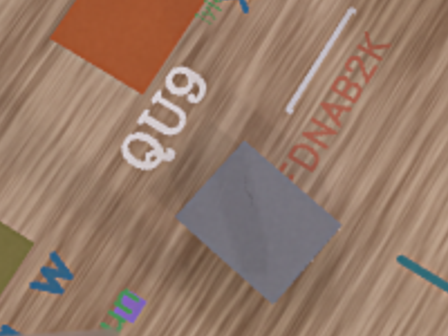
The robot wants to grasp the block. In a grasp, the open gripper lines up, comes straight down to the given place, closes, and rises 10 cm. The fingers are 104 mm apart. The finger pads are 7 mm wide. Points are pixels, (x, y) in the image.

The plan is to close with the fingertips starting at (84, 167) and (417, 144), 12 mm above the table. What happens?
It slips out as the fingers close.
